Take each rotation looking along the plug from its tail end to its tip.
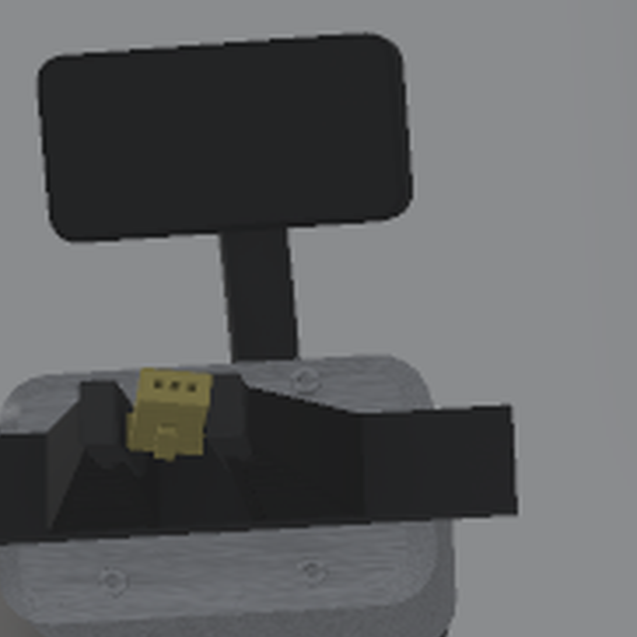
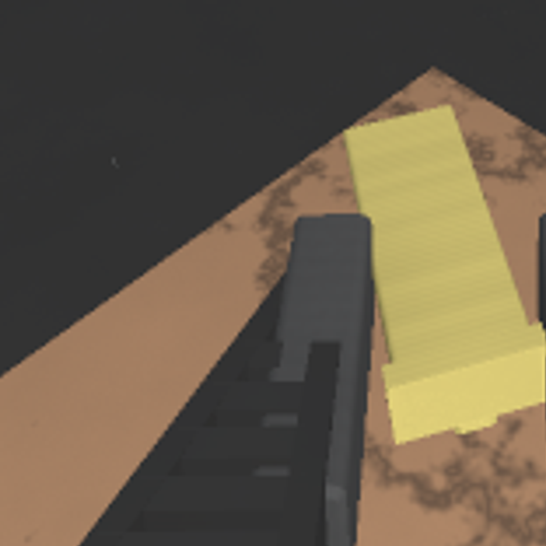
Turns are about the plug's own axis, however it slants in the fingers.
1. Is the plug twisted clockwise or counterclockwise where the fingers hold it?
counterclockwise
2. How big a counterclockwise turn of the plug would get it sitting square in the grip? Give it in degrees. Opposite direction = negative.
-6
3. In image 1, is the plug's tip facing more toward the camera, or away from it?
toward
